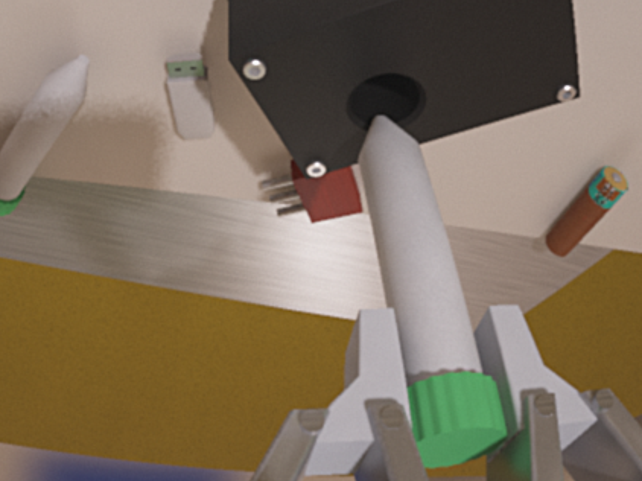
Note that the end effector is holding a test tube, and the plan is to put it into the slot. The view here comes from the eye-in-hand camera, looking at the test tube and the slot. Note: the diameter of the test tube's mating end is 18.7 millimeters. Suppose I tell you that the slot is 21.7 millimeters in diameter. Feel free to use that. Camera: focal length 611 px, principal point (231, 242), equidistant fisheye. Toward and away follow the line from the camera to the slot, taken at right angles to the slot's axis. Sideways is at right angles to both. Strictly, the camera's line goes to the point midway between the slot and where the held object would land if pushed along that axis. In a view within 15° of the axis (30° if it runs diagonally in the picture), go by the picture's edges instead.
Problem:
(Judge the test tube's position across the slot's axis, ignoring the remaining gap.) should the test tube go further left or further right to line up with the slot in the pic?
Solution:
further right

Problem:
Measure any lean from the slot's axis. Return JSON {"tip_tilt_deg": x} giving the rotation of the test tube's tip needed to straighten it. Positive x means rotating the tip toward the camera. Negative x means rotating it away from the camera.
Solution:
{"tip_tilt_deg": 5}

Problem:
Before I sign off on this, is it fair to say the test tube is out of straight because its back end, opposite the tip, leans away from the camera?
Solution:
No

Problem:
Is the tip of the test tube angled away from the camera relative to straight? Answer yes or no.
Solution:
yes

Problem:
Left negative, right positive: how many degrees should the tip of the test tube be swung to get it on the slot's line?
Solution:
2°

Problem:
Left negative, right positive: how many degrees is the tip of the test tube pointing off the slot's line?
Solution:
-2°

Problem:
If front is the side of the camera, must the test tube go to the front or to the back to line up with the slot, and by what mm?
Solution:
To the front, 6 mm.

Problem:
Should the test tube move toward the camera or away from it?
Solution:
toward

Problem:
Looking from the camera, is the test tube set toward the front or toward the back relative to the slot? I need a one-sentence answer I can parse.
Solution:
It is set toward the back.
